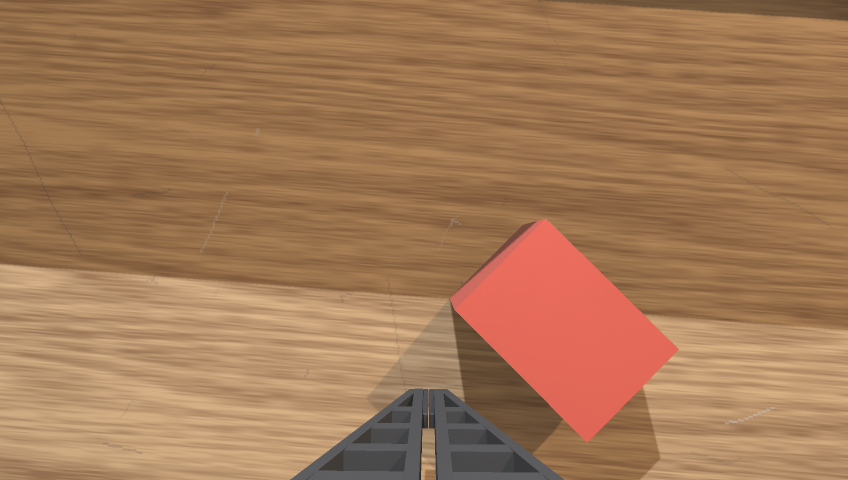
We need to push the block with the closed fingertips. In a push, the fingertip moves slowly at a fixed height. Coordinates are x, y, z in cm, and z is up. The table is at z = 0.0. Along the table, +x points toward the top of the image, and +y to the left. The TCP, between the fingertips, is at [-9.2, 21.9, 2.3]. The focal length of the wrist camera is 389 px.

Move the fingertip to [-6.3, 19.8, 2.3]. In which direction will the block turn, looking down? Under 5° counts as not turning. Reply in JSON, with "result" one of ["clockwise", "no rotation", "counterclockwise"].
{"result": "clockwise"}

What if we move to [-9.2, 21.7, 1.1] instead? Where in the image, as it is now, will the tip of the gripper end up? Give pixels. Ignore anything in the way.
[433, 382]

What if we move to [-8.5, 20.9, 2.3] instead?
[458, 372]

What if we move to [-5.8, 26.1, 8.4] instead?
[171, 324]
